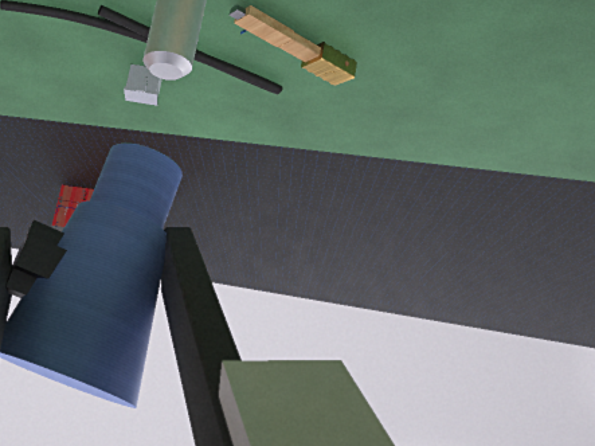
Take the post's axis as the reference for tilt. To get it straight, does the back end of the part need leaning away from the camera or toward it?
Away from the camera
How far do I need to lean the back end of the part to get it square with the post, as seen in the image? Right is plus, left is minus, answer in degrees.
8°
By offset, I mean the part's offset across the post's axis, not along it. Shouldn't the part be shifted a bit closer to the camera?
No
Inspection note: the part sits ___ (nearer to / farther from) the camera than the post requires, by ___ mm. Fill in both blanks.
Nearer to, 2.2 mm
